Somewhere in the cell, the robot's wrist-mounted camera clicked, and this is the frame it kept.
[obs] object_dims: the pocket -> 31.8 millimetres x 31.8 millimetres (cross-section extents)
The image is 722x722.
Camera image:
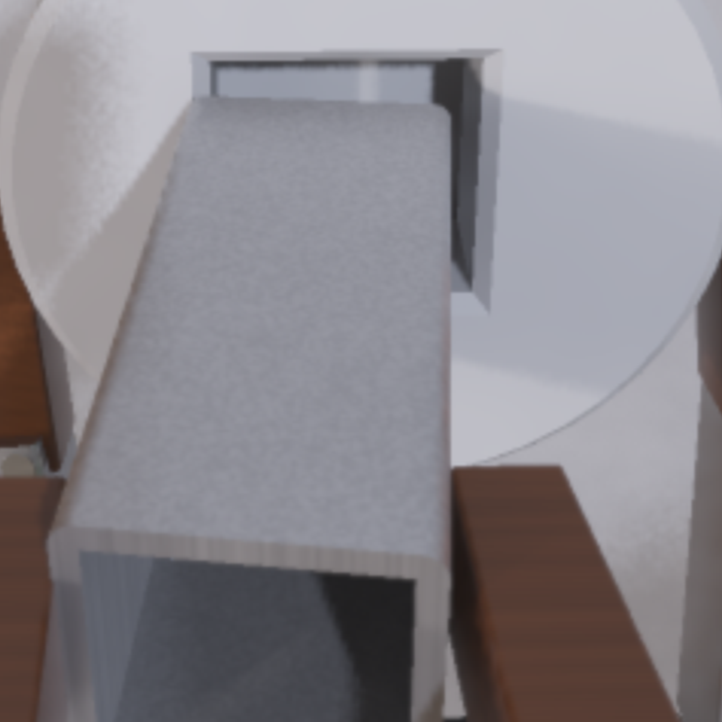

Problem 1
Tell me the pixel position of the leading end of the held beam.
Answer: (318, 212)
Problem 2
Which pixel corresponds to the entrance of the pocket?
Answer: (345, 188)
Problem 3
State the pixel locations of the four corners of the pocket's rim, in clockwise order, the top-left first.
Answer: (208, 68), (485, 65), (474, 300), (216, 300)
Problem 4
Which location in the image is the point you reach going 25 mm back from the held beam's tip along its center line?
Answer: (299, 340)
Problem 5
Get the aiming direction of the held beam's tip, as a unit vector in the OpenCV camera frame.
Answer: [0.16, -0.46, 0.87]
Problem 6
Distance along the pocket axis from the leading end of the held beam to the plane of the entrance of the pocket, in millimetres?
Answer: 3.4 mm
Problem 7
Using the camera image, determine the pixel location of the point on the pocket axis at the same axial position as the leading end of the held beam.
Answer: (346, 202)
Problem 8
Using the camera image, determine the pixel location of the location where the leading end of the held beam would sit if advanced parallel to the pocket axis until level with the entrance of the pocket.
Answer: (317, 197)
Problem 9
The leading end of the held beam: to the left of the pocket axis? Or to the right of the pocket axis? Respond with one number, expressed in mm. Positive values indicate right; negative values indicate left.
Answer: -3.4
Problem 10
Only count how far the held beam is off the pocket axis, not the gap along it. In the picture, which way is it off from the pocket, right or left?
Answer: left
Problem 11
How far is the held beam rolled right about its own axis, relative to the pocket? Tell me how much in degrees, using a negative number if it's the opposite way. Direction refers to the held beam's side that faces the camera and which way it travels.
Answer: 0
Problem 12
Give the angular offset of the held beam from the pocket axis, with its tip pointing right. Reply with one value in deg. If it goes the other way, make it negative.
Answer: 6
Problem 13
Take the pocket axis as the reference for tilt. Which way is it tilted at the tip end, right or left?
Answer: right
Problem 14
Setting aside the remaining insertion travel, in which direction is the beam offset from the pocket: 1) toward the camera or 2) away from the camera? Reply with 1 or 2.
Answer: 2
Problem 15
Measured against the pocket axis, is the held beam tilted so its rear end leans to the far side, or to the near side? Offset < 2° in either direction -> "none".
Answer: Far side
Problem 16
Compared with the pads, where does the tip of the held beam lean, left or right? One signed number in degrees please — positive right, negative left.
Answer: 9
